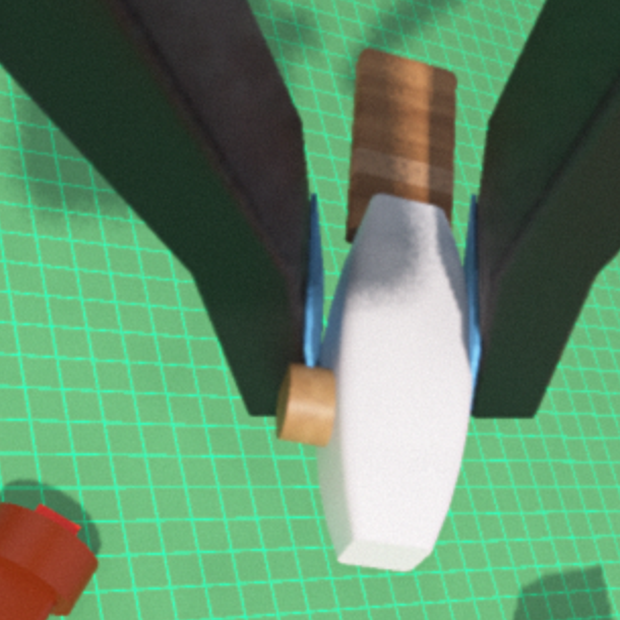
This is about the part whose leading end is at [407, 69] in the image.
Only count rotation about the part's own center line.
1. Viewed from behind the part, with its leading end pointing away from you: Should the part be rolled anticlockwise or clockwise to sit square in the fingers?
anticlockwise

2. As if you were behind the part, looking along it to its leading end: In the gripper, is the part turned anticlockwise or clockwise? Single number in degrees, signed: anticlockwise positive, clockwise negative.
-16.9

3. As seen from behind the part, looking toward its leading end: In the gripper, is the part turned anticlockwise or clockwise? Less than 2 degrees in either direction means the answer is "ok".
clockwise

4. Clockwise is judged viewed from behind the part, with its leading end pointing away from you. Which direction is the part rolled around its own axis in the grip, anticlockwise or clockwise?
clockwise
